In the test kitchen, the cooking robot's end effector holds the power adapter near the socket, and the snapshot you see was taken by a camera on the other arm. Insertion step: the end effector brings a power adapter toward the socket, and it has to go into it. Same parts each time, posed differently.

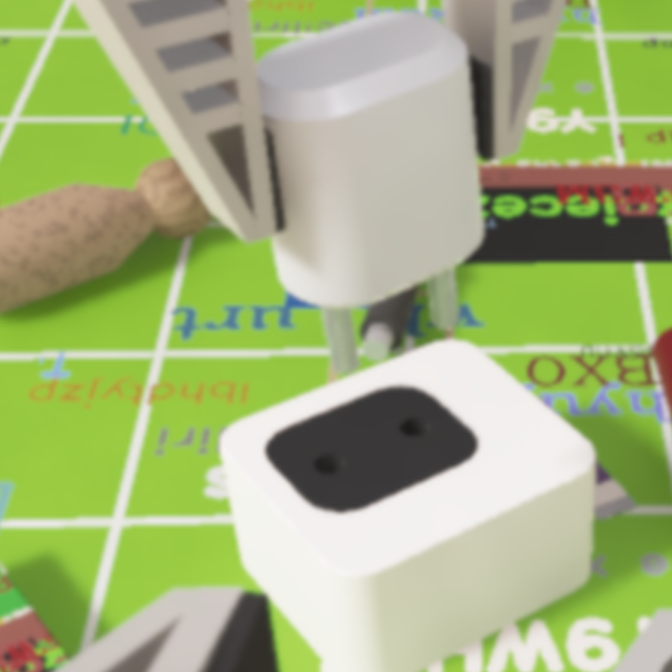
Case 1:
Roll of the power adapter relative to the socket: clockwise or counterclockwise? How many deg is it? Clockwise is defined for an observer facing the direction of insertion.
0.0°
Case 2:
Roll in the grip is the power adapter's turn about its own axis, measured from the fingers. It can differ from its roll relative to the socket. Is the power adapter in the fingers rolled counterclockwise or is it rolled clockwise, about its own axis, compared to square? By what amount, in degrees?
0.0°
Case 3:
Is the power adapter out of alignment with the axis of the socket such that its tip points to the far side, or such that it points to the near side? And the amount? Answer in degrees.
1.6° to the far side
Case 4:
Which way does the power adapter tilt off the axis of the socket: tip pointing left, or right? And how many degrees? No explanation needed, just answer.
3.4° right
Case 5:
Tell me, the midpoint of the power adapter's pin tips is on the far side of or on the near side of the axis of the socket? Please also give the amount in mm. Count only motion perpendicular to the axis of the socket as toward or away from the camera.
20.7 mm to the near side

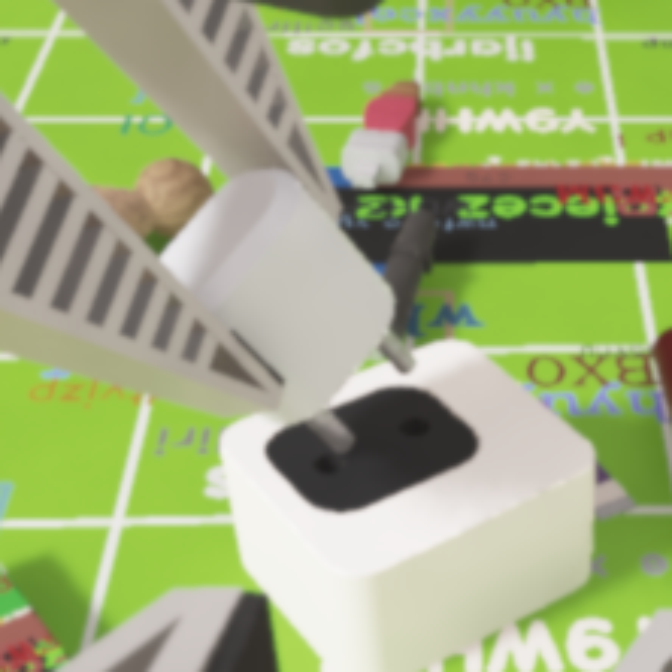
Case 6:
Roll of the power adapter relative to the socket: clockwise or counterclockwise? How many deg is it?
6.9° counterclockwise
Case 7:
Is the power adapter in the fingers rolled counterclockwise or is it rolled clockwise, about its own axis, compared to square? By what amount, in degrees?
31.2° clockwise
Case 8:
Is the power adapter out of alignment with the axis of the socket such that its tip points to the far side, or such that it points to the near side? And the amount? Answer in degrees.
10.8° to the far side
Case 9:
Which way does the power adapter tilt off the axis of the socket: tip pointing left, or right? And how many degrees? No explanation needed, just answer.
28.5° right
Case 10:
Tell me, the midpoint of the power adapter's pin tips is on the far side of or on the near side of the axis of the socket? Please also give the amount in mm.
4.1 mm to the far side

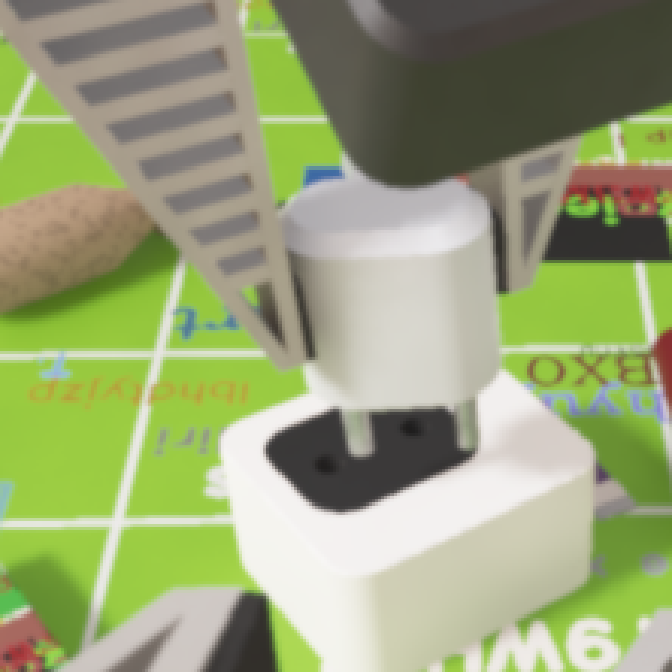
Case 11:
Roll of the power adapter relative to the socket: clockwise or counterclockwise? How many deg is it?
33.5° clockwise
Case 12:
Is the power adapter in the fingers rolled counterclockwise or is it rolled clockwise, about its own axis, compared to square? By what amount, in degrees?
25.1° clockwise
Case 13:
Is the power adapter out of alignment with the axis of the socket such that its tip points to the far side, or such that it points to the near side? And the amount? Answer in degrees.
3.0° to the far side
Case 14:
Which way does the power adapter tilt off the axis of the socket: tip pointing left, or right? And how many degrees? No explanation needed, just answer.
3.3° right
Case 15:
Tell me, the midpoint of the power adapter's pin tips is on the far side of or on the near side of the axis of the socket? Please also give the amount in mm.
16.1 mm to the near side

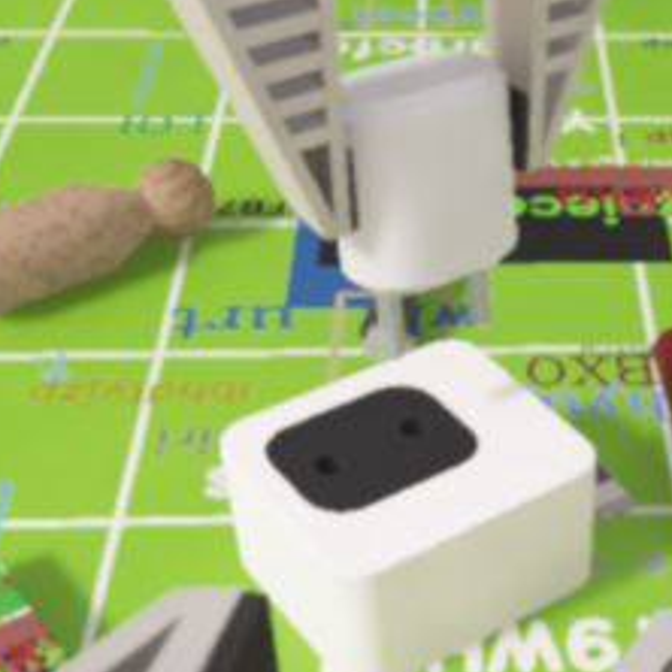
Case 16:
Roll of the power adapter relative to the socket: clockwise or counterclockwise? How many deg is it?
1.1° clockwise
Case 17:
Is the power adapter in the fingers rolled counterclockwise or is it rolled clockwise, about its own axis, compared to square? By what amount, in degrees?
1.1° clockwise
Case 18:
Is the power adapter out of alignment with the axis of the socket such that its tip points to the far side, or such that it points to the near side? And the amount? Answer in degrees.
5.0° to the near side
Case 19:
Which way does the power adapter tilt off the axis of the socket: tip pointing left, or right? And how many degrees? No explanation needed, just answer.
2.3° right
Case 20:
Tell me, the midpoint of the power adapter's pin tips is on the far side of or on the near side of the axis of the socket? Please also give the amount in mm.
9.1 mm to the far side

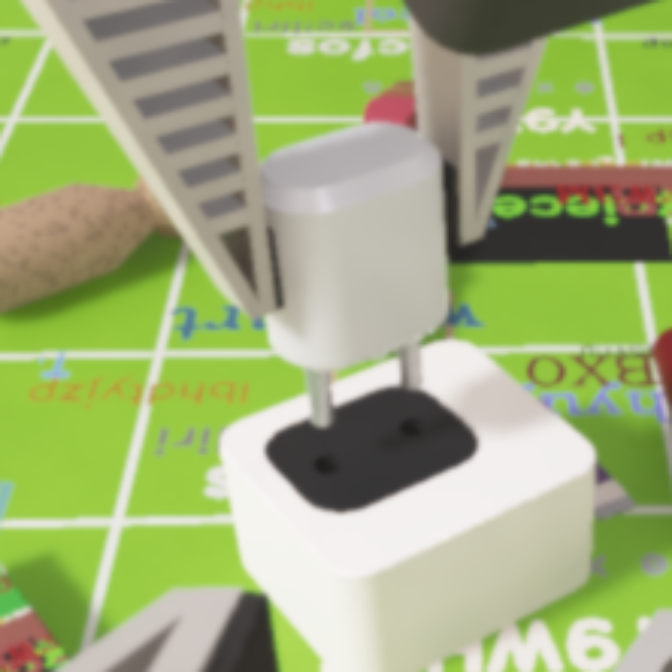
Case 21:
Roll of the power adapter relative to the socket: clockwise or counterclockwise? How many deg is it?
0.0°
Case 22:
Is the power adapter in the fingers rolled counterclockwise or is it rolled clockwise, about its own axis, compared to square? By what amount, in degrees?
0.0°
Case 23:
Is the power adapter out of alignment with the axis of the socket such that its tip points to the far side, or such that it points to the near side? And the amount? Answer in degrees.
0.0°
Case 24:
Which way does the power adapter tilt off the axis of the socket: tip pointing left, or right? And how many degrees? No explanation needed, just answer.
0.0°
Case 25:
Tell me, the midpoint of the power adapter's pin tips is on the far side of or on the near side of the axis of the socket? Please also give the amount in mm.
0.0 mm

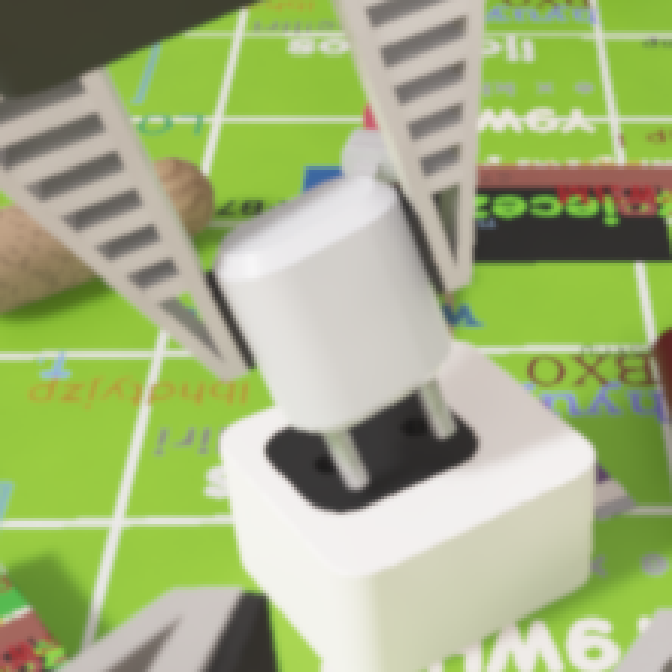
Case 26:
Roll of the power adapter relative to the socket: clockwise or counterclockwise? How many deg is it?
3.0° clockwise
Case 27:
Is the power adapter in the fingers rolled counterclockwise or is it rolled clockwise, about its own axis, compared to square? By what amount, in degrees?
15.1° counterclockwise
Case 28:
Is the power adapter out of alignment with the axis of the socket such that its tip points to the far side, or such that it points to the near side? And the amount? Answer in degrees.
7.5° to the near side
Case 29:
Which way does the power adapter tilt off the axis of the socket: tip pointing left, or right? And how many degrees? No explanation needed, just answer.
15.8° right
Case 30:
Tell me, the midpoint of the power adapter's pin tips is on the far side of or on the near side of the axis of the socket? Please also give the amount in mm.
9.4 mm to the near side

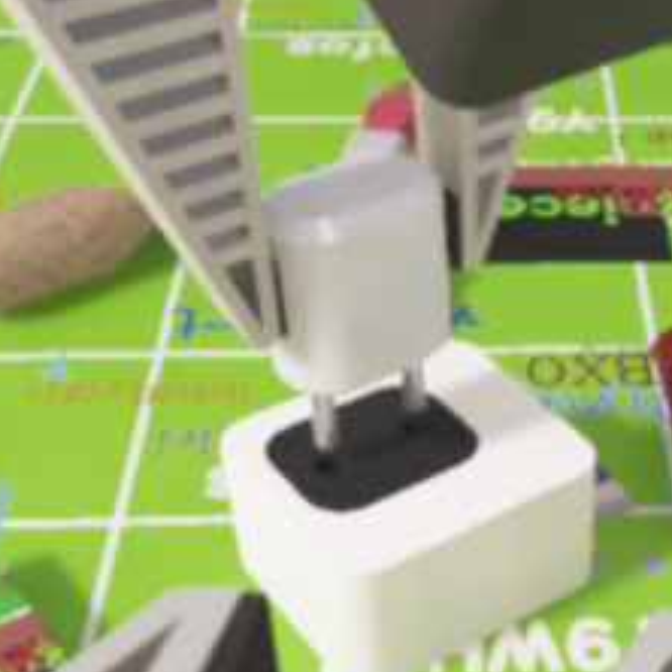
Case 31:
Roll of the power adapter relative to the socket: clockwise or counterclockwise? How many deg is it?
0.0°
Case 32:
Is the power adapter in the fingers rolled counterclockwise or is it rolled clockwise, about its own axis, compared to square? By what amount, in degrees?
0.0°
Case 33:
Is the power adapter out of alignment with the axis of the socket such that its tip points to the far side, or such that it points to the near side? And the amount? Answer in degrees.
0.3° to the far side
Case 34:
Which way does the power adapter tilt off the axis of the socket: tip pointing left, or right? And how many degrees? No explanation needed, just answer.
0.5° right

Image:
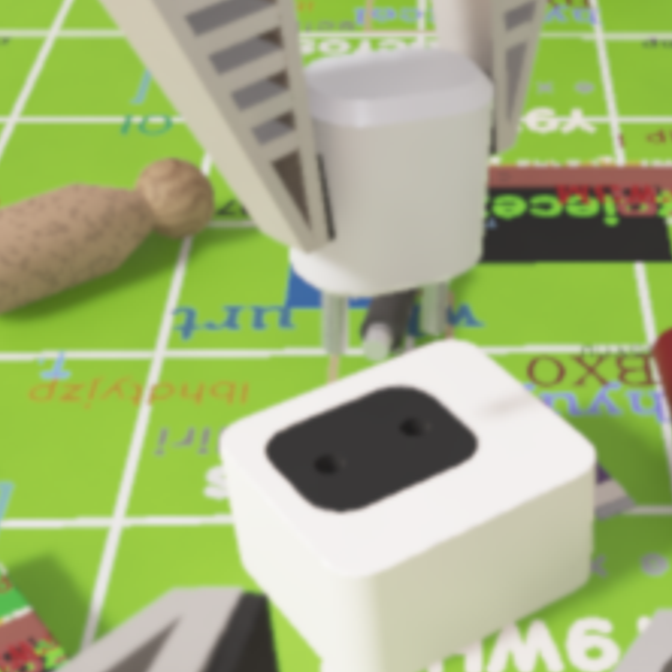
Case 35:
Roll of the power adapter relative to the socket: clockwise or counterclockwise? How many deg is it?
8.0° clockwise
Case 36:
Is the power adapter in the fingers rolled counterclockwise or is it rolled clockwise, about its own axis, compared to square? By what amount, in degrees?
17.9° clockwise
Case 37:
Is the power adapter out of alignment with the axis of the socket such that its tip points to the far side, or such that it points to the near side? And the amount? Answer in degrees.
1.1° to the far side
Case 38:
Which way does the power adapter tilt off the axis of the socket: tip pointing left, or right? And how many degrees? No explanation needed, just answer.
5.3° left
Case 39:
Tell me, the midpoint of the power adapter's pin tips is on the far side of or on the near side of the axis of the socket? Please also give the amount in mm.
0.7 mm to the near side
